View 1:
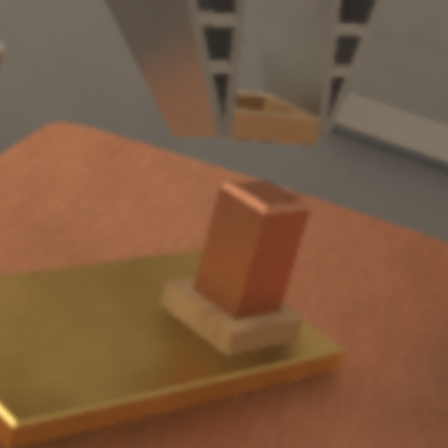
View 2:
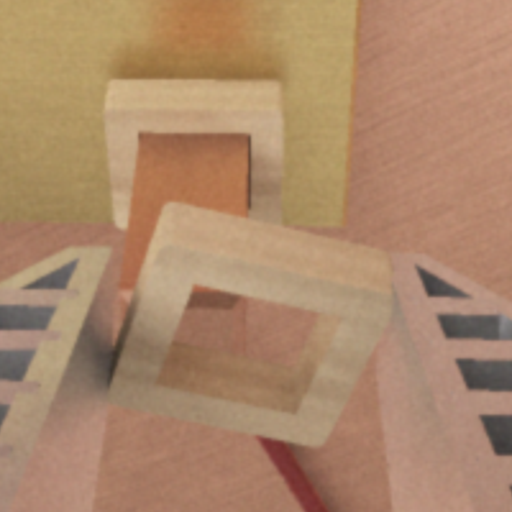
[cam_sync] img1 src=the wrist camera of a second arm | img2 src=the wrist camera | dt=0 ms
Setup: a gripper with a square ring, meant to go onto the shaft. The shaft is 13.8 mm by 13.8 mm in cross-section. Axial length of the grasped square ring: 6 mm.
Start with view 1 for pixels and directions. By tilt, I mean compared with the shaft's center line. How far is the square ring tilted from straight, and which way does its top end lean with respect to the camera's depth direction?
4 degrees, top end away from the camera

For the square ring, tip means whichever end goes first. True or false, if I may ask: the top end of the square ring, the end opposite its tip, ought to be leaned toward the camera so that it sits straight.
True

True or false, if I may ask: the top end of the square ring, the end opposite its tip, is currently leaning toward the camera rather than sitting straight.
False

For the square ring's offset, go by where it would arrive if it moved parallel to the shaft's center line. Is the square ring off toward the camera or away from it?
away

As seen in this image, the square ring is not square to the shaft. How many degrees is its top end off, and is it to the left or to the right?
4 degrees, to the left

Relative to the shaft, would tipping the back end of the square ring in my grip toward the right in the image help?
Yes

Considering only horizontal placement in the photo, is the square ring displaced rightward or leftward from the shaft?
It's displaced leftward.

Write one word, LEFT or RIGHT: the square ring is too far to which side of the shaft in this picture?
LEFT

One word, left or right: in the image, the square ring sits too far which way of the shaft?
left
